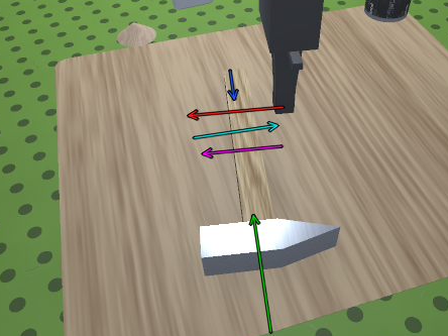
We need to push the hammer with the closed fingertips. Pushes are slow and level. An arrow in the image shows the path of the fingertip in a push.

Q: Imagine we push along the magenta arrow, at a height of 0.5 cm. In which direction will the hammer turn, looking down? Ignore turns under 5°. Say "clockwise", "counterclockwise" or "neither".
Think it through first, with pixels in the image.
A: The push goes from (281, 146) to (203, 153).
In the image, it goes mostly left.
The center of mass is at (255, 231). Projected to the push's height, it's at (255, 236).
The push's line passes above the center of mass.
Pushing left, above the center of mass, turns it counterclockwise.
Answer: counterclockwise
